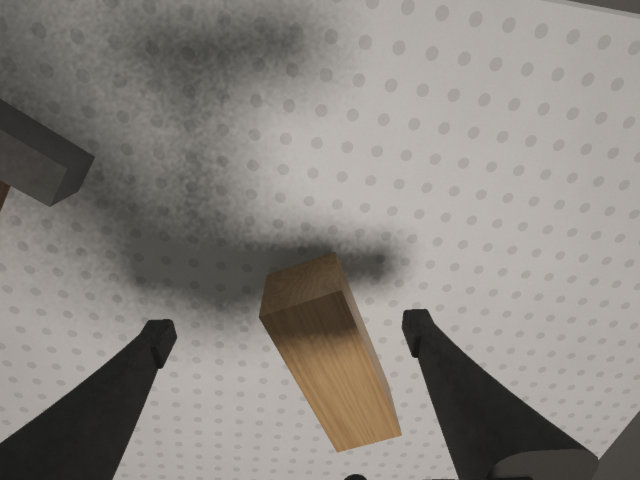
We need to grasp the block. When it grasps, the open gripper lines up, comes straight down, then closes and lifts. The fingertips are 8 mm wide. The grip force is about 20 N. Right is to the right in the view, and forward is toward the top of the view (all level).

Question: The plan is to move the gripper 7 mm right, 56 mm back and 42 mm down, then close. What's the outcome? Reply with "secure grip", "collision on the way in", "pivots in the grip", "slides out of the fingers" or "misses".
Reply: secure grip
